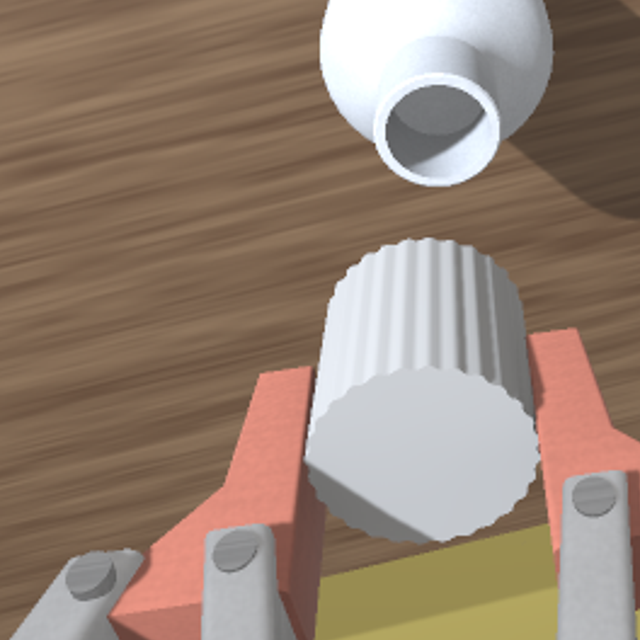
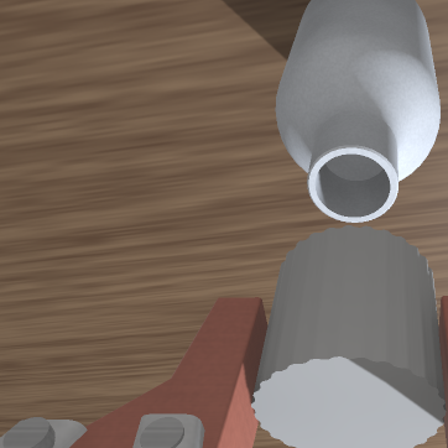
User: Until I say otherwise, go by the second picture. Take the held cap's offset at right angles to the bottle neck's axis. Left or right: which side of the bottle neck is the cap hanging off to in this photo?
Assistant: right

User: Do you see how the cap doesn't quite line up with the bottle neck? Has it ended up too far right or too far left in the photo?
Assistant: It's ended up too far right.

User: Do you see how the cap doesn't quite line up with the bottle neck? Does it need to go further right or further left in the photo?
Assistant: It needs to go further left.

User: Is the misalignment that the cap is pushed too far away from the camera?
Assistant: No

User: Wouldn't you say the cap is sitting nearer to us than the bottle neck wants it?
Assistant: Yes

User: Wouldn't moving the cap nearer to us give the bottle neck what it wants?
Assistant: No
